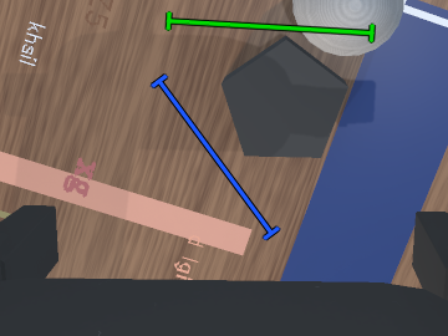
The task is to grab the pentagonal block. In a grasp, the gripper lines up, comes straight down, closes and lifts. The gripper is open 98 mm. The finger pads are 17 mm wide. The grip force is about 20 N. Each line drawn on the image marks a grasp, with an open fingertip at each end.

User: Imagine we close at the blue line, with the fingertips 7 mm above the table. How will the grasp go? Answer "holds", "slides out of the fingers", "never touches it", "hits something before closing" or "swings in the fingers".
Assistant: never touches it
